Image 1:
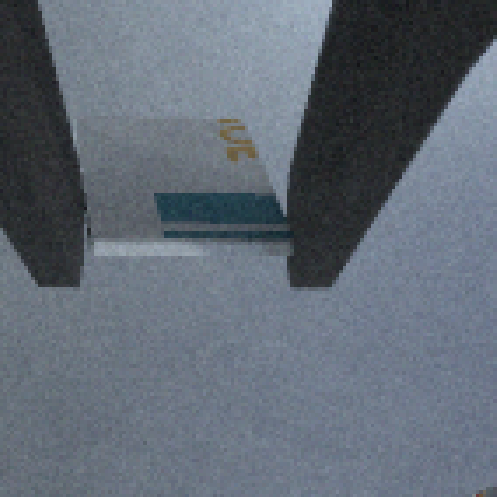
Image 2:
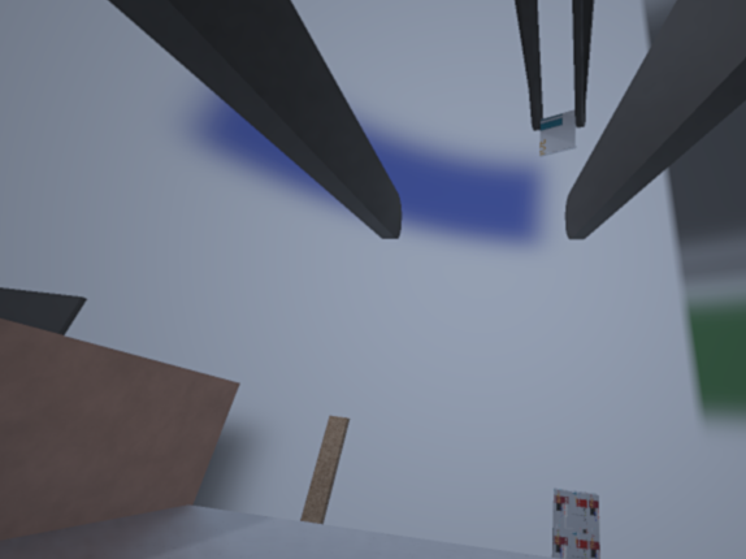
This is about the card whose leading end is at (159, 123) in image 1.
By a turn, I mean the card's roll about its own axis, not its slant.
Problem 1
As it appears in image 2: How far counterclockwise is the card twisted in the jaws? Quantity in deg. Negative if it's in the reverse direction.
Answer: 6

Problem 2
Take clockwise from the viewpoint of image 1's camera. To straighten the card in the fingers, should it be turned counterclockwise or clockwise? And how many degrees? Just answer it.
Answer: counterclockwise, 6 degrees
